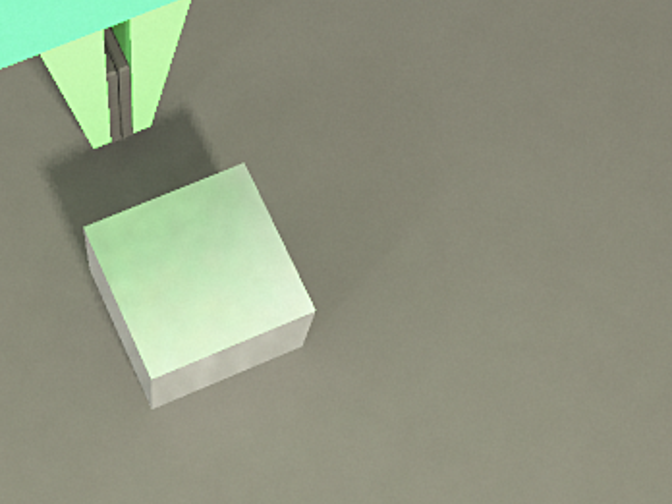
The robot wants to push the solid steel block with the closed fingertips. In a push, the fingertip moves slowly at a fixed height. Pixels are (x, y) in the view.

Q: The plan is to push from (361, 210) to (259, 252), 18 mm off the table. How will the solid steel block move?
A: It slides along with almost no turn.
